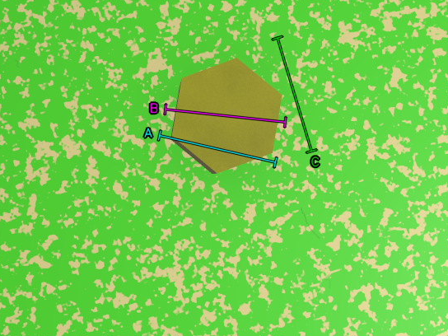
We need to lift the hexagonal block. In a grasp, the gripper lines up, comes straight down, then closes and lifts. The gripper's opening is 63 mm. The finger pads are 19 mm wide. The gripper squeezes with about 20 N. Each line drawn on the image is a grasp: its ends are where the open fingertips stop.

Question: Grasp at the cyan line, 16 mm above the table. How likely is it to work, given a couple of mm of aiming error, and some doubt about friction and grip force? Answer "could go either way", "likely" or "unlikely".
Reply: likely
